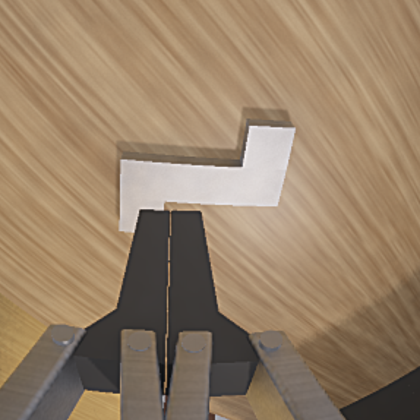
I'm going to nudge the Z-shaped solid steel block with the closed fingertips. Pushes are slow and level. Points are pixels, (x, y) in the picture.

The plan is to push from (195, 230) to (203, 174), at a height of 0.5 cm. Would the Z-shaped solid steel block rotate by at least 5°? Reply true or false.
false
